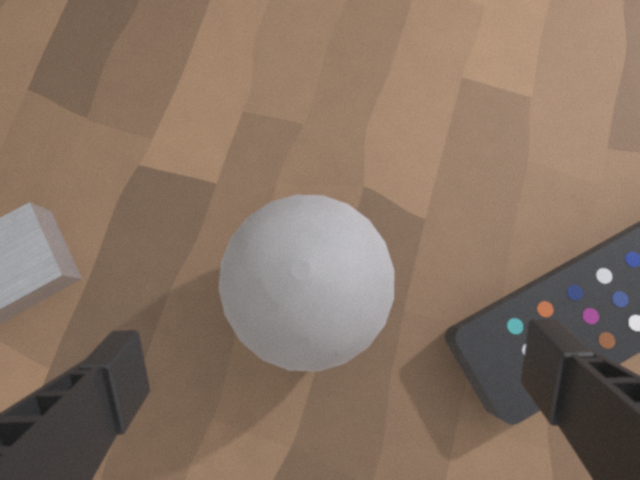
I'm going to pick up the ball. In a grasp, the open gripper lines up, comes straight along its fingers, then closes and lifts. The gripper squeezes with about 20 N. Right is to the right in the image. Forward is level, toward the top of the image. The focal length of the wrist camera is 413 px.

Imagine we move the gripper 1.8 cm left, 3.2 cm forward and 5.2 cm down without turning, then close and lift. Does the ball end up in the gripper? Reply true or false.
true

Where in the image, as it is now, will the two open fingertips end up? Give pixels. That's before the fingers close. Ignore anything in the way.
[165, 268] and [410, 261]

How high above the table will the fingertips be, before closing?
4.7 cm

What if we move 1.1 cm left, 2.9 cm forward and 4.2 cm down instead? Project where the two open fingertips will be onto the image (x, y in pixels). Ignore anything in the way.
[173, 272] and [435, 264]
